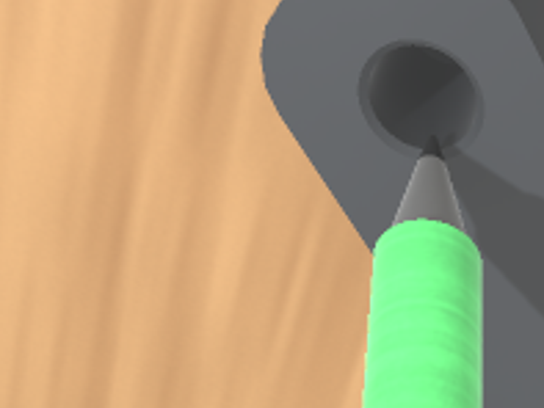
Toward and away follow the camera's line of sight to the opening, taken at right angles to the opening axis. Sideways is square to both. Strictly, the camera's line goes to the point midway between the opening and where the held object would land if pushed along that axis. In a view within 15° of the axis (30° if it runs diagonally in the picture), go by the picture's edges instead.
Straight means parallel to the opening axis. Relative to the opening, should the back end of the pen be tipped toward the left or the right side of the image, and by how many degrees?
Toward the left side, 9 degrees
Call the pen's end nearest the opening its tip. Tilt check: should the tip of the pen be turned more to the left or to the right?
right
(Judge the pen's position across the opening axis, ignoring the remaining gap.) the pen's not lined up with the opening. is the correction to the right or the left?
to the left
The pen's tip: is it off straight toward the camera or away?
Toward, by 7°.
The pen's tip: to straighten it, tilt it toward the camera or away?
Away, by 7°.
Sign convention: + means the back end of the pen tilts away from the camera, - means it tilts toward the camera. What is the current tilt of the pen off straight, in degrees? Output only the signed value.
+7
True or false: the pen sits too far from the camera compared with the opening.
True
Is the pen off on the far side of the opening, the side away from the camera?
Yes
